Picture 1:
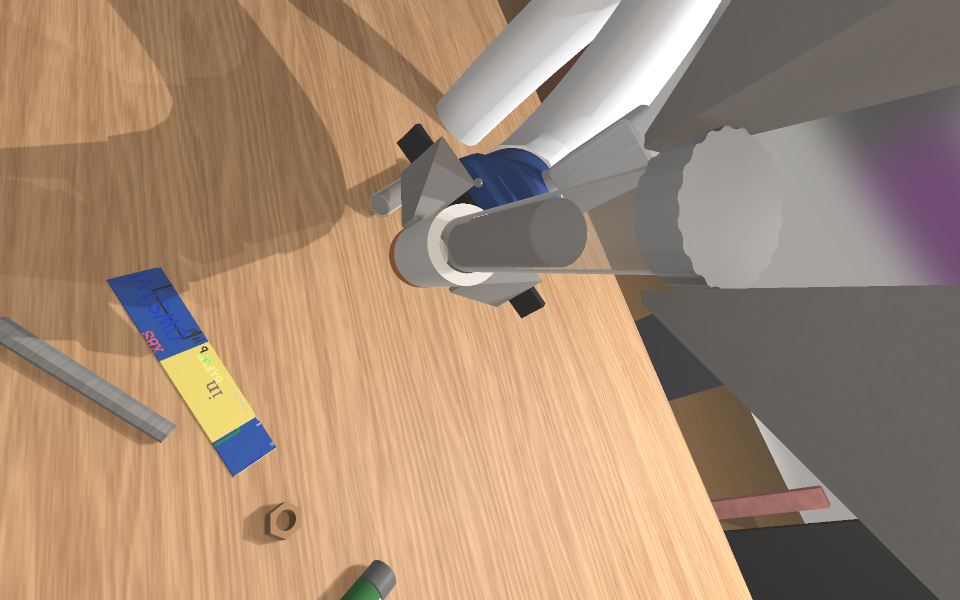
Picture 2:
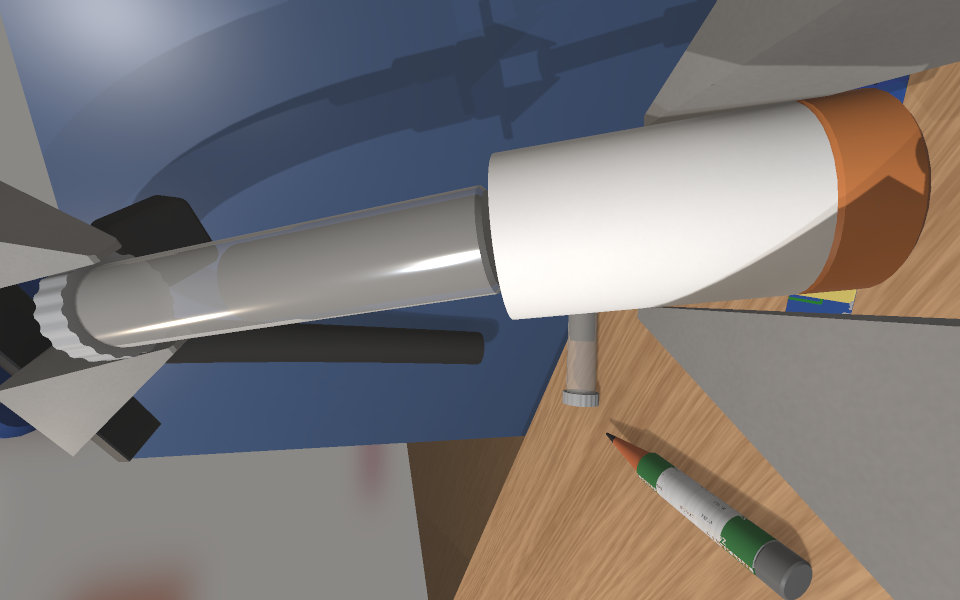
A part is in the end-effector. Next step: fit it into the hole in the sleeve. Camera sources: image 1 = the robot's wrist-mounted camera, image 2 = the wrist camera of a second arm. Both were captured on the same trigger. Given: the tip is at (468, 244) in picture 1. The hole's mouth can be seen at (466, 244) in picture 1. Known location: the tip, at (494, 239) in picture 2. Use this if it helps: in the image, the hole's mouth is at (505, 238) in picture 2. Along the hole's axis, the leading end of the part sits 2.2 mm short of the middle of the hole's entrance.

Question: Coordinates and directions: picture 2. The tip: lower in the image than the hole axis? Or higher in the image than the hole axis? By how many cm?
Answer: 0.01 cm higher
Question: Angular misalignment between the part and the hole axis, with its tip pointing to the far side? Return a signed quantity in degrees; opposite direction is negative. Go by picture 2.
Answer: -1
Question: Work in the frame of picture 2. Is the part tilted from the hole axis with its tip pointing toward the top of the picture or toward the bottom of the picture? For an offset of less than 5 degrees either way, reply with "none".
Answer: none
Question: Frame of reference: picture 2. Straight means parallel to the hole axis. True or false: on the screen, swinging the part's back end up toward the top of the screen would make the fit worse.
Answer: False
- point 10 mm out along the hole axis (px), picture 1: (477, 242)
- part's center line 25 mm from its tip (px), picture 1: (498, 240)
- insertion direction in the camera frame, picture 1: [-0.44, -0.02, 0.90]
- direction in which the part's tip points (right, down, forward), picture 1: [-0.44, -0.07, 0.90]
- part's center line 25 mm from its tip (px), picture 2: (382, 259)
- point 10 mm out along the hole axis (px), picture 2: (457, 244)
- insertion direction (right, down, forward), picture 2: [0.97, -0.10, -0.22]
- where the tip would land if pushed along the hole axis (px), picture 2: (505, 237)
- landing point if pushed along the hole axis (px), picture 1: (466, 244)
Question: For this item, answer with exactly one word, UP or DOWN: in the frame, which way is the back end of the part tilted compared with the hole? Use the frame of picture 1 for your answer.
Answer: DOWN
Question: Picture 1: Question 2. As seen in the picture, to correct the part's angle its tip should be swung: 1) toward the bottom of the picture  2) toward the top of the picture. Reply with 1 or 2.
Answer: 1
